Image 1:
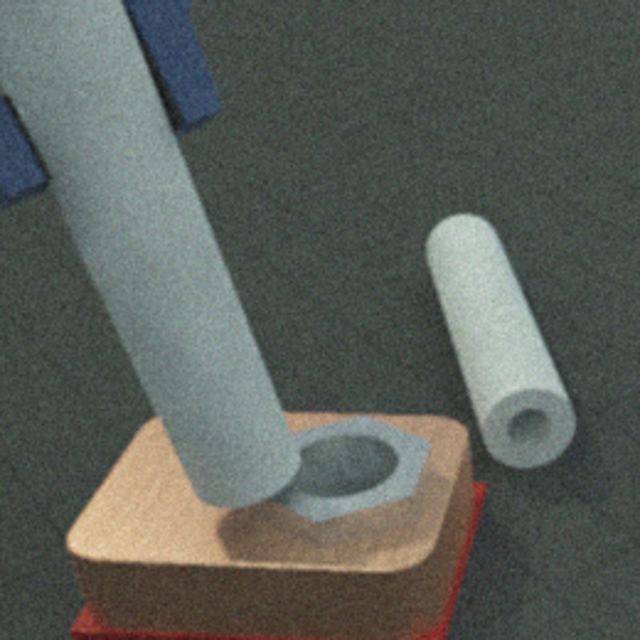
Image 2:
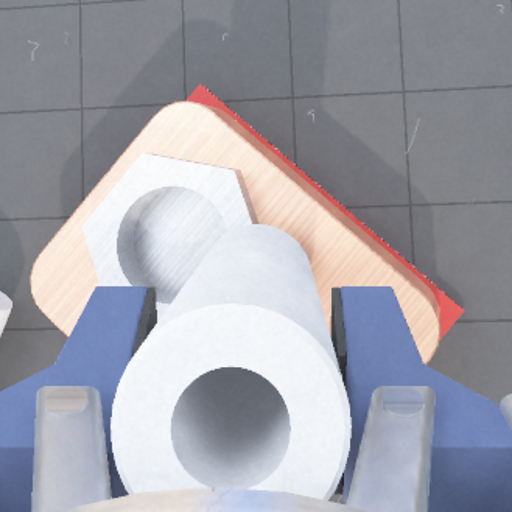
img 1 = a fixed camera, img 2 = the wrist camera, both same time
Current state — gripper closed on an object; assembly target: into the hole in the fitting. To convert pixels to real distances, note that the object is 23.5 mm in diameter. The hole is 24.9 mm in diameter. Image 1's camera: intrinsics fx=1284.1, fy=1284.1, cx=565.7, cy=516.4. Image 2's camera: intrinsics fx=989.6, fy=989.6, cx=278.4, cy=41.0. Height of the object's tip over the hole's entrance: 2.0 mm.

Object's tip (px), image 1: (246, 472)
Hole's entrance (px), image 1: (341, 465)
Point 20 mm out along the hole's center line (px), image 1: (327, 385)
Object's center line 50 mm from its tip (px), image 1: (158, 269)
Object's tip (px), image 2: (256, 280)
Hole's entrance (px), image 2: (172, 244)
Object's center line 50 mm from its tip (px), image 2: (249, 321)
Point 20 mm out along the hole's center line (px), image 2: (145, 252)
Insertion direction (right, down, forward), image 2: [0.16, 0.12, 0.98]
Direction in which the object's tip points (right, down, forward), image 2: [0.00, 0.11, 0.99]
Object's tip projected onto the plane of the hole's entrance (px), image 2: (258, 279)
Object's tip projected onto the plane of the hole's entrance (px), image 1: (248, 480)

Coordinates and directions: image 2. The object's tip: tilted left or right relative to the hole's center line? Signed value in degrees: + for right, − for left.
-9

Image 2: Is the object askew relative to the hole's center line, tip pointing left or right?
Left

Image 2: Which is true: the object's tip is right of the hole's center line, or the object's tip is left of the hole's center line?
Right

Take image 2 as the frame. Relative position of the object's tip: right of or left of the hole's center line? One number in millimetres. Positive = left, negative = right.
-18.7

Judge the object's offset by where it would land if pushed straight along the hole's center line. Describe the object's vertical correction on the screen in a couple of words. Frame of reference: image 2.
Move it up

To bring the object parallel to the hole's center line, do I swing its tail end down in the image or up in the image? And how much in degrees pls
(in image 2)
Up, 1°

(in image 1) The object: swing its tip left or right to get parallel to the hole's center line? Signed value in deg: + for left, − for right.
+9

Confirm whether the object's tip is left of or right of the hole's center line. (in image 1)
Left

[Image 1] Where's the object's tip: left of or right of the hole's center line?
Left
